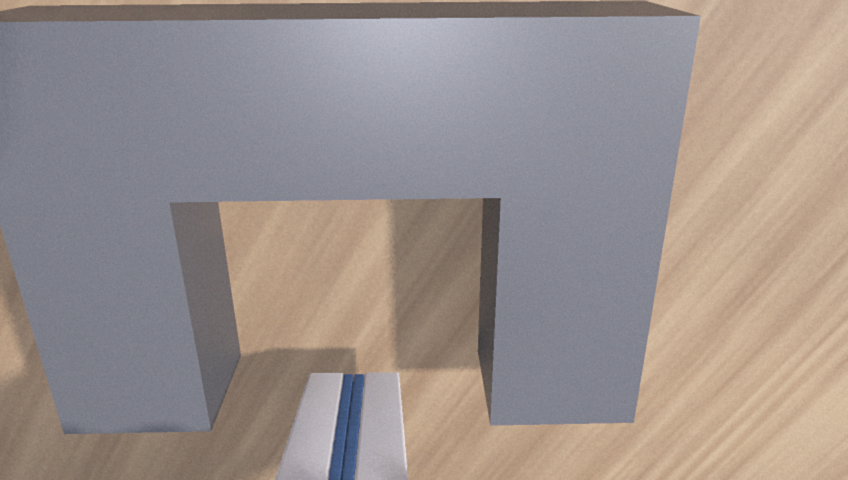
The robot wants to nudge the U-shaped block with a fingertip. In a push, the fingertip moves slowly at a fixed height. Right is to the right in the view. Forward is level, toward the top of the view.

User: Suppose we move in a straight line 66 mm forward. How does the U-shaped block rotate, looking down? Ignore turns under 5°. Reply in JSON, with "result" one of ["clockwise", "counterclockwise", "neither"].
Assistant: {"result": "neither"}
